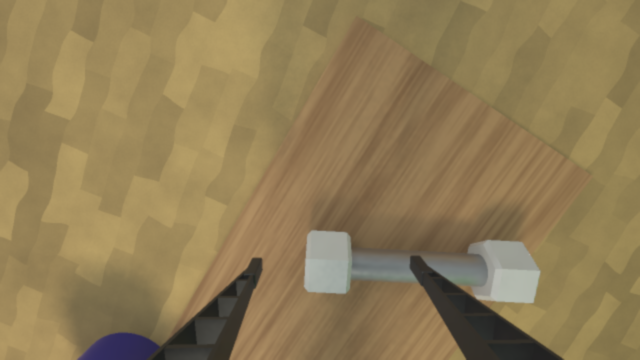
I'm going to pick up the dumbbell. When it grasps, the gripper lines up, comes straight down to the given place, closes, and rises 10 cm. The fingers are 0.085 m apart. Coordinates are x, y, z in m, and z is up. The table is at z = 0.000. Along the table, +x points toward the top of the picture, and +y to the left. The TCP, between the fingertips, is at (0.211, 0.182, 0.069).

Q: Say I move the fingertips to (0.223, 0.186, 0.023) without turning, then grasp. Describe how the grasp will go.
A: The fingers miss it, and close on air.

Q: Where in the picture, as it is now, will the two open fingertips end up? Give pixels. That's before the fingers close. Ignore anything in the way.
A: (267, 219) and (384, 218)

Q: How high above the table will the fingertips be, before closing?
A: 0.023 m

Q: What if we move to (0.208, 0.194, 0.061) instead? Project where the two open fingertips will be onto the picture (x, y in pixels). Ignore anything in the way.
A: (244, 262) and (384, 260)
